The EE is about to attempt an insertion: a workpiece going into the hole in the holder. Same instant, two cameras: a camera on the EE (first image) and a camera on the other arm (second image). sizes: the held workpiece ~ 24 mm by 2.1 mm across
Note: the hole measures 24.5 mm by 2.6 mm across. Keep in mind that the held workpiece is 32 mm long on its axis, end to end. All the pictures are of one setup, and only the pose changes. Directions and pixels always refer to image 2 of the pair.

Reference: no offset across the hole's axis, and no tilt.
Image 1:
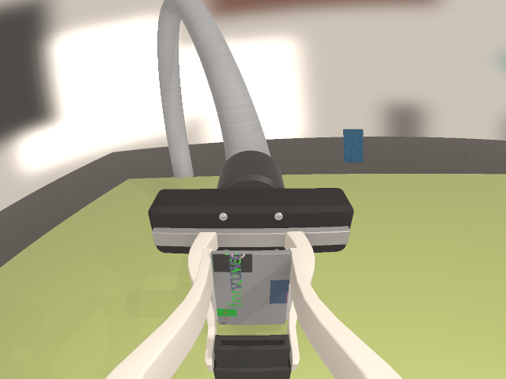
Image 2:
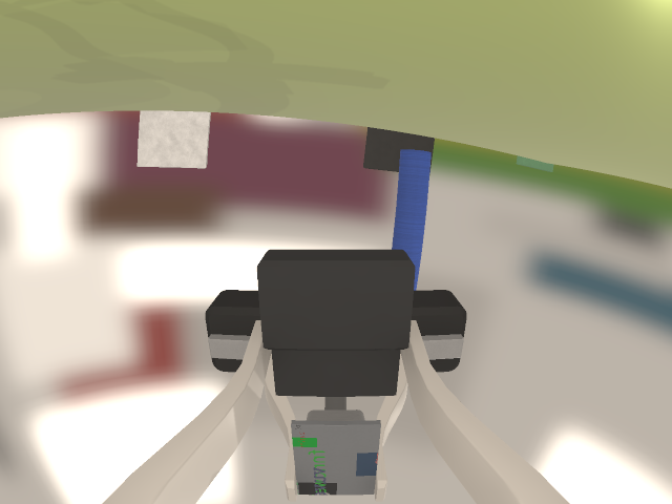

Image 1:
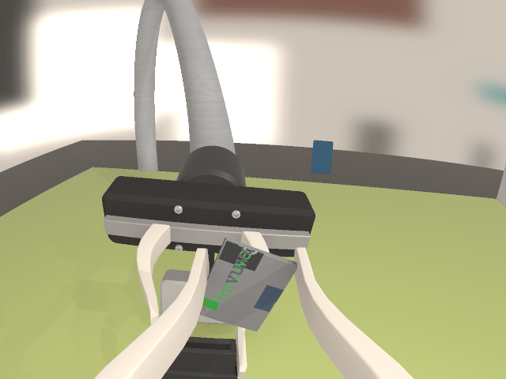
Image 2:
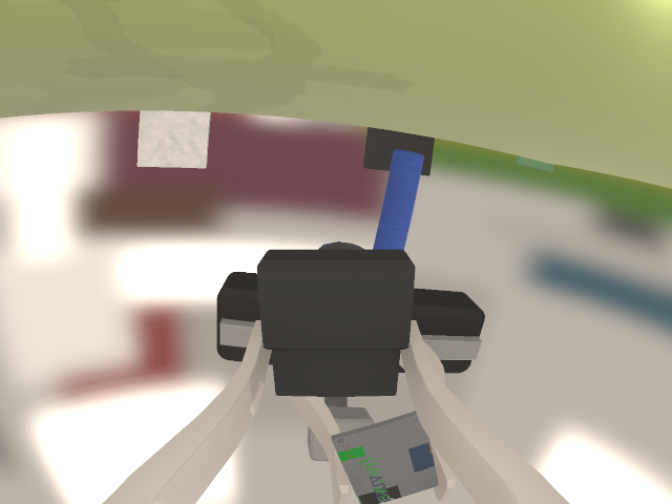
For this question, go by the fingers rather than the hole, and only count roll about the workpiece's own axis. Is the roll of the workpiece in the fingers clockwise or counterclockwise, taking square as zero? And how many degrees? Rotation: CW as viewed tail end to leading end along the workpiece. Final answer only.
Counterclockwise, 1°
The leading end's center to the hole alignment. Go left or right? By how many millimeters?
Left, 11 mm
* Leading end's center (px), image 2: (377, 425)
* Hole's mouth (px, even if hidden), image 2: (336, 388)
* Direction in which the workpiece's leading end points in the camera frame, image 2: [-0.28, -0.93, -0.24]
